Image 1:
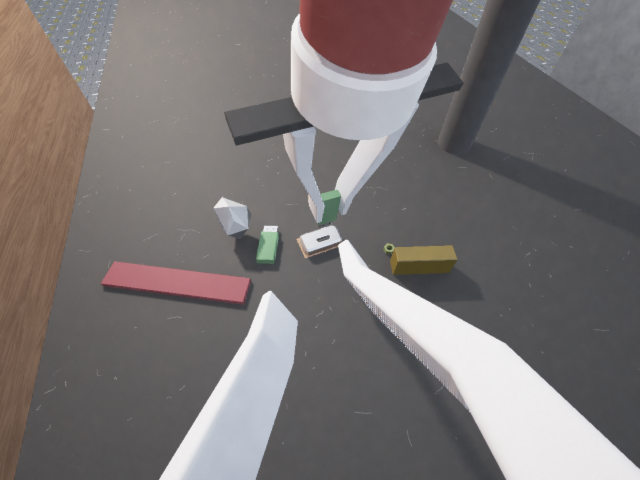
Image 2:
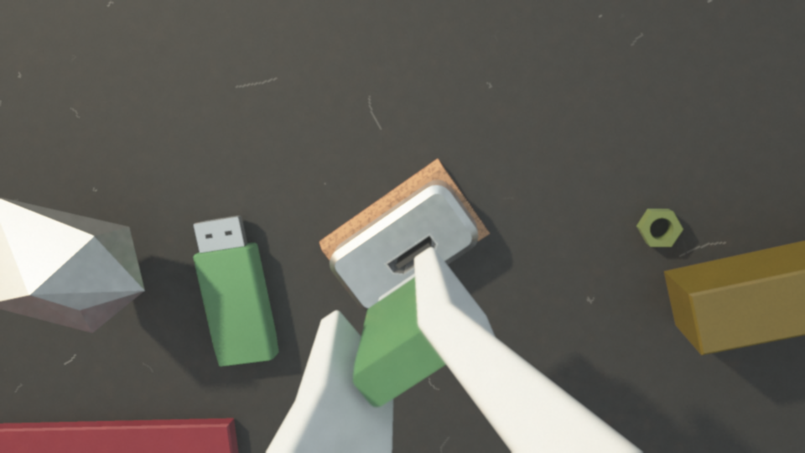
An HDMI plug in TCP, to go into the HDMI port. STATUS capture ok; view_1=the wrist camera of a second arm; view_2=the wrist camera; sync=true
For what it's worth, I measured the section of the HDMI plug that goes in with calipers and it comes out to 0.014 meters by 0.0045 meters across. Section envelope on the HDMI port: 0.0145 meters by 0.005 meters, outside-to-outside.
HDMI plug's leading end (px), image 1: [325, 225]
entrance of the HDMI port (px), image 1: [323, 238]
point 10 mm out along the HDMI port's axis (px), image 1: [324, 233]
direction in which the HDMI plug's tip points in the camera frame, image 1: [-0.08, 0.53, 0.85]
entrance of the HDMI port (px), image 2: [413, 256]
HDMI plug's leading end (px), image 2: [408, 288]
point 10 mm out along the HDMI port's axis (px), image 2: [411, 268]
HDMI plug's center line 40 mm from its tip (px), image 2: [402, 359]
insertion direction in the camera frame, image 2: [0.07, -0.25, 0.97]
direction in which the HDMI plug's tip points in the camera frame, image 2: [0.03, -0.23, 0.97]
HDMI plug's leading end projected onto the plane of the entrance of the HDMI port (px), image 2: [413, 257]
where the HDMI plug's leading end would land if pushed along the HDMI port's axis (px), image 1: [323, 238]
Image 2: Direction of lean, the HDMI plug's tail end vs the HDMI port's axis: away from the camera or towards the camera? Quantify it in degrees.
towards, 2°
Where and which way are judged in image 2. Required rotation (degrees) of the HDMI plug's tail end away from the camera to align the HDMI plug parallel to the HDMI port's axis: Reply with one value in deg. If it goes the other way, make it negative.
2
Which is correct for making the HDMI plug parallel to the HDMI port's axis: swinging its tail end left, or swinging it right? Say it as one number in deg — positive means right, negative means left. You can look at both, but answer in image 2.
-2
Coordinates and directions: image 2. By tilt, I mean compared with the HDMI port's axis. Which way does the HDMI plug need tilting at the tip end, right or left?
Right
